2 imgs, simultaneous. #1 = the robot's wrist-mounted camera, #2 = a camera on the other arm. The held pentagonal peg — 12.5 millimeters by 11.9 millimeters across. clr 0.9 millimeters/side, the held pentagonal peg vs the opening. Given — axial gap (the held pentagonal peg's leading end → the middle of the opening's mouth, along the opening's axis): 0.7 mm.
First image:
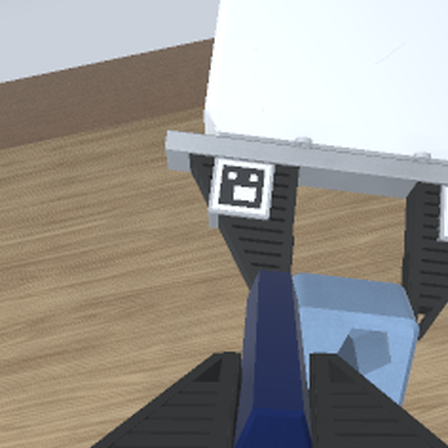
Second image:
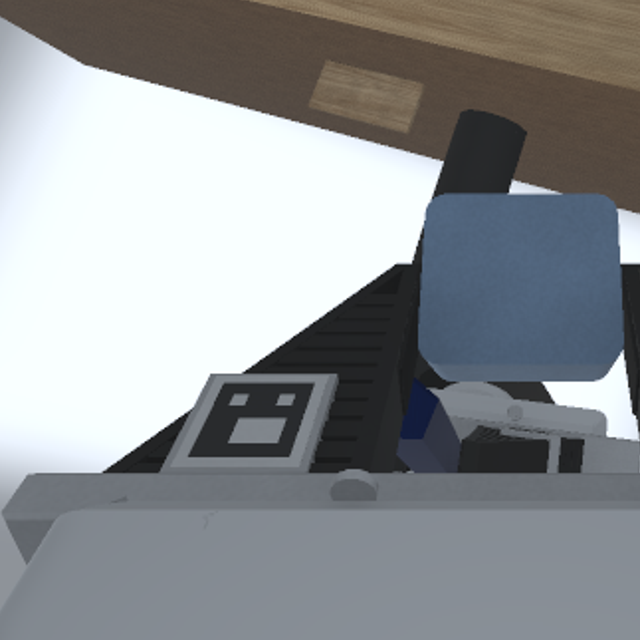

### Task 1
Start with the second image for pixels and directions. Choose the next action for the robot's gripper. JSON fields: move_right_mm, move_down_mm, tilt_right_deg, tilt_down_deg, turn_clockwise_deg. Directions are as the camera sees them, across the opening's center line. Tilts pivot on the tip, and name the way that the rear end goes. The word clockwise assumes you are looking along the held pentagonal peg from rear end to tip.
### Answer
{"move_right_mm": 25.3, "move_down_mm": -14.2, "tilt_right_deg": 0, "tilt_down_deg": -6, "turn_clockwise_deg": 2}
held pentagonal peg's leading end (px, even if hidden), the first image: (273, 291)
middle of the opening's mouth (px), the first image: (365, 351)
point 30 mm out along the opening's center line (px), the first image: (380, 420)
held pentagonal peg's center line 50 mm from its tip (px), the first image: (274, 381)
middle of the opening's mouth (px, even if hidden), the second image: (541, 329)
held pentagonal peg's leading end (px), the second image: (404, 407)
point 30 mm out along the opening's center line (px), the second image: (539, 354)
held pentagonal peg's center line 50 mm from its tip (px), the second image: (434, 451)
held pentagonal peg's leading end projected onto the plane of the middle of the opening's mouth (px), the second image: (403, 407)
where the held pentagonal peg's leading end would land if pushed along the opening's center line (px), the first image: (273, 290)
